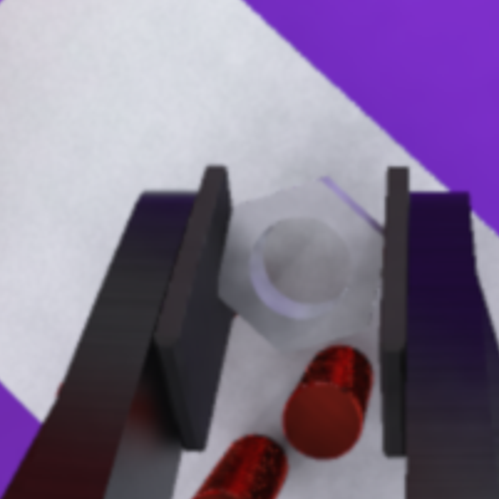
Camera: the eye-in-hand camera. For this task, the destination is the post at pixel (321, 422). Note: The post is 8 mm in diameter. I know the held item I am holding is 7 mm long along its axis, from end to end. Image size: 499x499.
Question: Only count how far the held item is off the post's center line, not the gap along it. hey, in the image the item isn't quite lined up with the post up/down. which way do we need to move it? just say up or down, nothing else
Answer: down
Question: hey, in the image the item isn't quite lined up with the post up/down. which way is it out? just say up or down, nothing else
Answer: up
